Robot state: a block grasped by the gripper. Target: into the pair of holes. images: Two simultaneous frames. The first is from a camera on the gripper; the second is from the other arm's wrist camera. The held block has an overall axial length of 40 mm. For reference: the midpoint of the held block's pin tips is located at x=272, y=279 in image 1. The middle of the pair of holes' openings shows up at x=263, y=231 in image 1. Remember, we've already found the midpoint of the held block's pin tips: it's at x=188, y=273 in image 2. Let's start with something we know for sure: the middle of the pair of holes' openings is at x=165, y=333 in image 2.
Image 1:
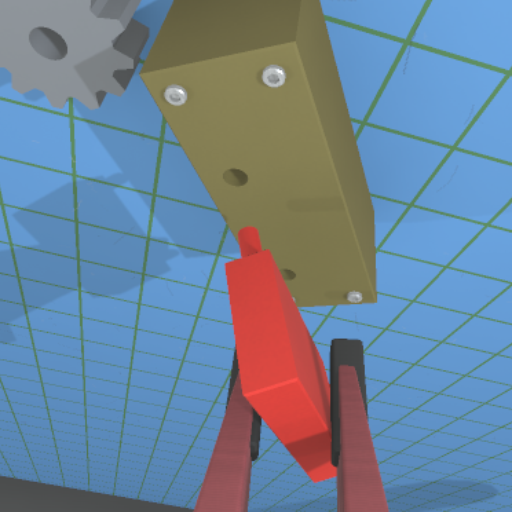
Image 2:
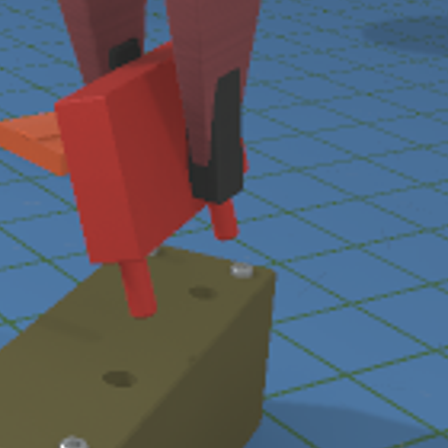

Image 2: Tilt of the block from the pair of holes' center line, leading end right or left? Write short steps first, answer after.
Leading end at x=188, y=273
30 mm back along its center line: x=154, y=116
If it were straight, that would be at x=201, y=118
The difference has a component of 47.5 px left
At about 5.66 px/mm, that's 47.5 / 5.66 = 8.4 mm
Its rear end leans asin(8.4 / 30) = 16° that way, so its leading end points right
Answer: Right

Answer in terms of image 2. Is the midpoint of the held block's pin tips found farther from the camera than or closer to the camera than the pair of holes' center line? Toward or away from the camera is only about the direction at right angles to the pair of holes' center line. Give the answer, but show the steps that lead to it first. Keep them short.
Image 2: leading end at x=188, y=273, pair of holes at x=165, y=333
Image 1: leading end at x=272, y=279, pair of holes at x=263, y=231
Let g be the gap along the axis, d the offset away from image 2's camera, and s the offset to the right in image 2
s ≈ 3.4 mm
In image 2 it looks 11.2 mm out along the axis: 0.9 g + 0.44 d = 11.2
In image 1 it looks 4.1 mm across the axis (right is positive): 0.68 d - 0.74 s = 4.1
Solving: g = 7.7 mm, d = 9.7 mm
Answer: Farther

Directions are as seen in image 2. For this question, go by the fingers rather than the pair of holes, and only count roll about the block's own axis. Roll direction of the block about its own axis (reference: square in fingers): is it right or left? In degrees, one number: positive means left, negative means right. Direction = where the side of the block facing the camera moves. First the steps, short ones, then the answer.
Across its leading end, its midline runs from x=177, y=274 to x=200, y=273
Square in the fingers, that would run from x=179, y=273 to x=198, y=274
So it's rolled about 16° right
Answer: -16
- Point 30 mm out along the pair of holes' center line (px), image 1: x=246, y=344
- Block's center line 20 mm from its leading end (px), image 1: x=287, y=350
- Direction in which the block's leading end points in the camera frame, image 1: [-0.18, -0.66, 0.73]
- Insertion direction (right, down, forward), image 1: [0.10, -0.74, 0.67]
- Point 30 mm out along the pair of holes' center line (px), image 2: x=177, y=175
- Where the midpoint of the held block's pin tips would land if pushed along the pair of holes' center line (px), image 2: x=185, y=311
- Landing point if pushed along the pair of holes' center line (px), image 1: x=275, y=254

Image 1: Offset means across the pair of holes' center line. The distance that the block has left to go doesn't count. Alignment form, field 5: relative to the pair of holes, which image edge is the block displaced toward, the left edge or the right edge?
Right edge

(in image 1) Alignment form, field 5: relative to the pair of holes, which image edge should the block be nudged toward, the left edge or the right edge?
Left edge

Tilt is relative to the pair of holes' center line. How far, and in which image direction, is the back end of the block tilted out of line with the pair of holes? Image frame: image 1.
16° to the right

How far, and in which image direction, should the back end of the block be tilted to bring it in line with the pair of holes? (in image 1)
16° to the left
